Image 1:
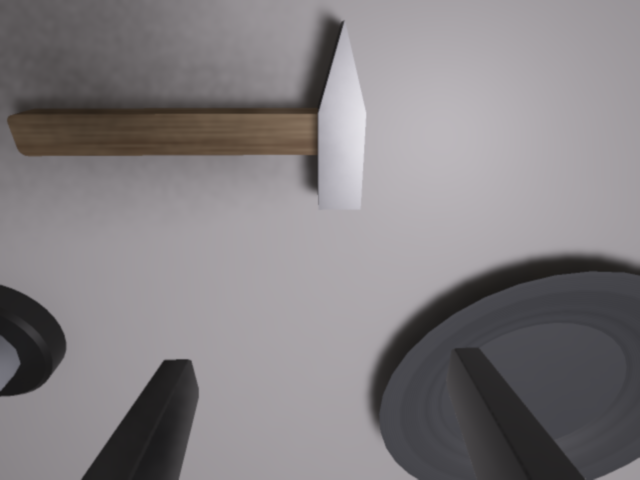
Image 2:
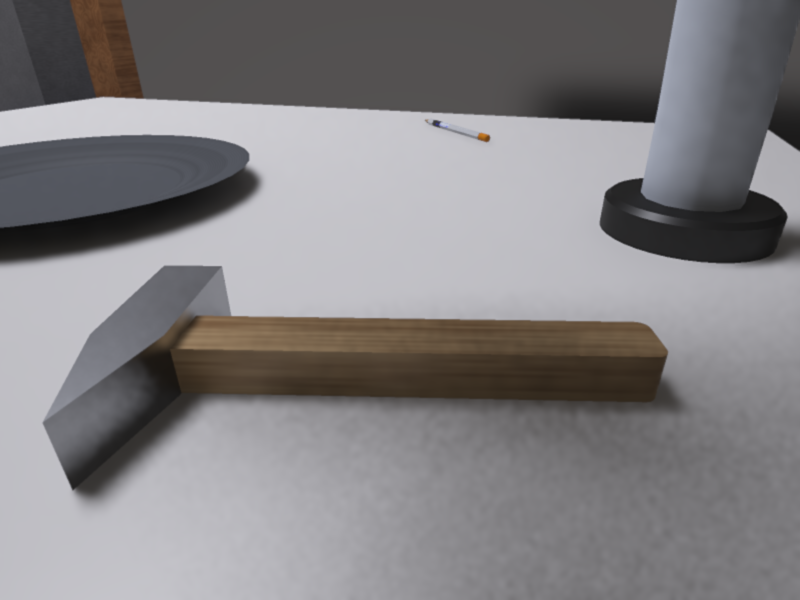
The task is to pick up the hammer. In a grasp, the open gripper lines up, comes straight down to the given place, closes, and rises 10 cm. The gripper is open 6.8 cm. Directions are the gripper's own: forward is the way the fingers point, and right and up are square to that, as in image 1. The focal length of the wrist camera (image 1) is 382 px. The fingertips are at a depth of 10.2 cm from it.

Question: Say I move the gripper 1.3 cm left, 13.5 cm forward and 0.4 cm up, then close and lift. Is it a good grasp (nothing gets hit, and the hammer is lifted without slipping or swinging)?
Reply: No.

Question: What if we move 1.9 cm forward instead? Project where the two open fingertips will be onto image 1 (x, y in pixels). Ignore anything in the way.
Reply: (211, 327) and (429, 318)

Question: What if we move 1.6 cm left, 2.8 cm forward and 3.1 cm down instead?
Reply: (187, 376) and (370, 368)

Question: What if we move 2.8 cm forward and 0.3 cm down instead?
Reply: (219, 316) and (420, 308)
